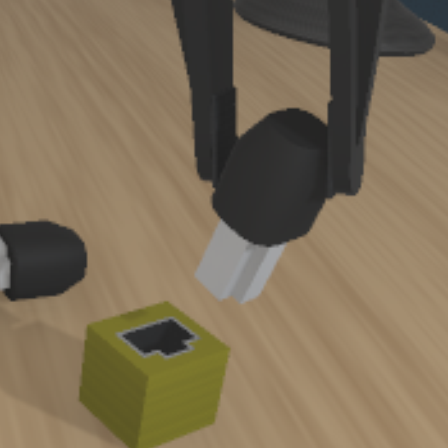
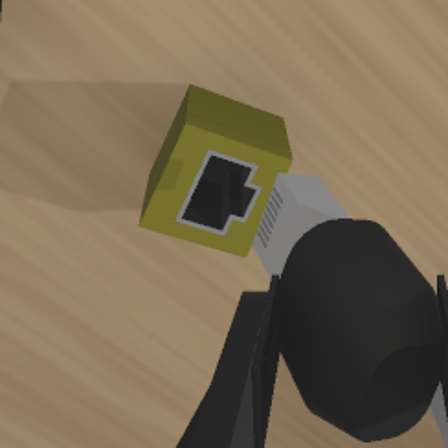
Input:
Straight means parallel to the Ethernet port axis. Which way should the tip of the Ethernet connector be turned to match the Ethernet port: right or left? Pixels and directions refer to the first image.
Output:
Right
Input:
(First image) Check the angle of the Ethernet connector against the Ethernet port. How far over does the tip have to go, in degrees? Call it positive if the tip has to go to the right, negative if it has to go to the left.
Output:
+12.8°
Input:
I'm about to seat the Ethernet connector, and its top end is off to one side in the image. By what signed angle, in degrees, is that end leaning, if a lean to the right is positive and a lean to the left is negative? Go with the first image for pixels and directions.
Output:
12.8°
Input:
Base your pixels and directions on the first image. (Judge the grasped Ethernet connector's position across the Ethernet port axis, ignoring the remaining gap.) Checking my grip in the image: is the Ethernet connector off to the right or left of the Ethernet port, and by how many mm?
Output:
Right, 10.6 mm
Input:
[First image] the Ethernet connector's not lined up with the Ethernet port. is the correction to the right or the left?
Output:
to the left
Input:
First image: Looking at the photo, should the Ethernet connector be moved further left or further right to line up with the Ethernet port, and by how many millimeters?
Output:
Further left, 10.6 mm
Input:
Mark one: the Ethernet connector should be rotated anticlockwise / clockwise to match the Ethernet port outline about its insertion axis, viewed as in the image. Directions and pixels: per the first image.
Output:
clockwise
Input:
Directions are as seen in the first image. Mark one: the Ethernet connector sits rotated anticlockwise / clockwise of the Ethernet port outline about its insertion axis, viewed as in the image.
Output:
anticlockwise
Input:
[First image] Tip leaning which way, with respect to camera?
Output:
Away from the camera.
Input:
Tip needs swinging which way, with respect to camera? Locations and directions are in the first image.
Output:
Toward the camera.
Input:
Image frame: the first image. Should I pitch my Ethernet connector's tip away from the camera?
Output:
No.
